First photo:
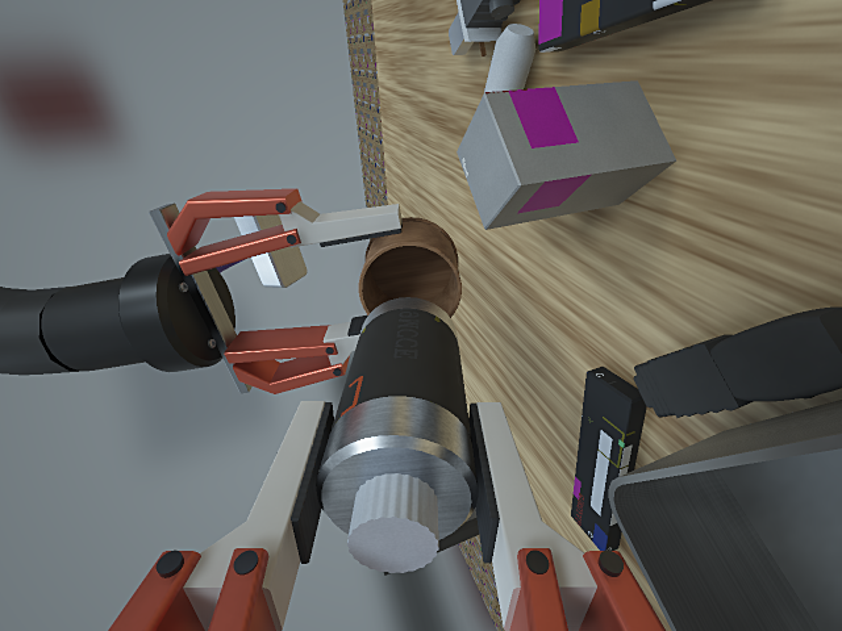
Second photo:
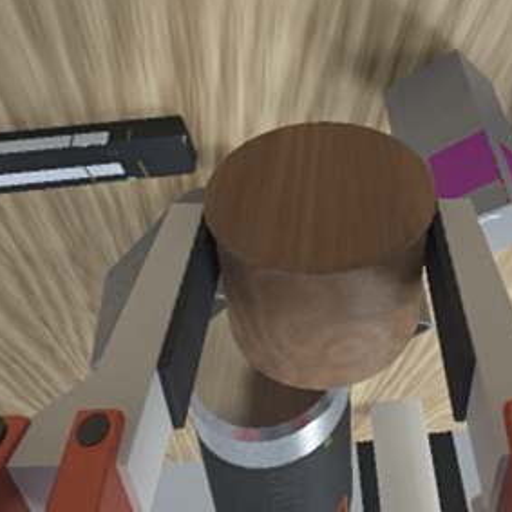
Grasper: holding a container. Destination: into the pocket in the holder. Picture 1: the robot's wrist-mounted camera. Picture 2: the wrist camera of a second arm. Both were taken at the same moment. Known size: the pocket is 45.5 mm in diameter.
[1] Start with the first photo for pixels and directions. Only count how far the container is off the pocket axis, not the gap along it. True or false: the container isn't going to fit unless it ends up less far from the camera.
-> True
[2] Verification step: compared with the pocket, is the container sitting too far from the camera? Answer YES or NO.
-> YES
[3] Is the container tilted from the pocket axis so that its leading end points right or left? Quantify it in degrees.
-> right, 1°
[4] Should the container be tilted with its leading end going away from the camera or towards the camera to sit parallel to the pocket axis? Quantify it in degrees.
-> towards, 1°
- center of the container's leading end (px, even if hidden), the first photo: [409, 338]
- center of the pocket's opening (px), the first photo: [410, 291]
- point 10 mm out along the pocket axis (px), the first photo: [409, 301]
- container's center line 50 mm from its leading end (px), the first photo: [403, 414]
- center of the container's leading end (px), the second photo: [267, 351]
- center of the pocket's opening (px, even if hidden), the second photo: [324, 298]
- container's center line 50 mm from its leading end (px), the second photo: [281, 458]
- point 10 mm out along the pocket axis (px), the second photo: [325, 324]
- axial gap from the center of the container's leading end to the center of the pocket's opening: 16.5 mm
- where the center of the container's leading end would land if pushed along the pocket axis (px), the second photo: [262, 309]
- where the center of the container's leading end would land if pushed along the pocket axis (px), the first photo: [410, 321]
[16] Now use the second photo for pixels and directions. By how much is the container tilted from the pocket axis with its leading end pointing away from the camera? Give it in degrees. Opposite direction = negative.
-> 1
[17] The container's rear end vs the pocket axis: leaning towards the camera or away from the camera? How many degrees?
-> towards, 1°
